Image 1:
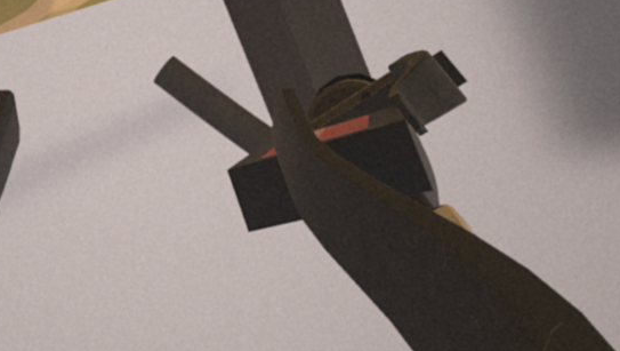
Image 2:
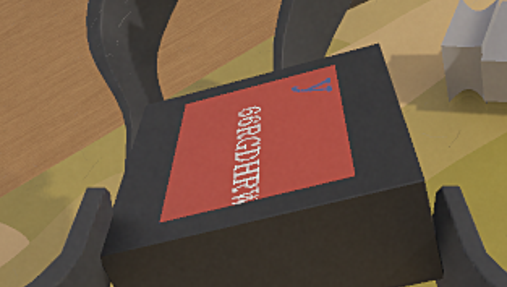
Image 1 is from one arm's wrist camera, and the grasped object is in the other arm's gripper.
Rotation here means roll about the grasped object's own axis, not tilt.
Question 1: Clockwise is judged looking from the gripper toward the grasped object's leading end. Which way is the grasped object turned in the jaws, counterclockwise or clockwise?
Counterclockwise
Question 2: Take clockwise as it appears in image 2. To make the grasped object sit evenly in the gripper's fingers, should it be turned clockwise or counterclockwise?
Clockwise
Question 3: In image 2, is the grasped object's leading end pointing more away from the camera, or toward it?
Away
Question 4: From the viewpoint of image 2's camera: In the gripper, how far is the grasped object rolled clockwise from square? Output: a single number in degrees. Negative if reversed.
-16
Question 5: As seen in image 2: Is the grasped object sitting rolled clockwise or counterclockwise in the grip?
Counterclockwise
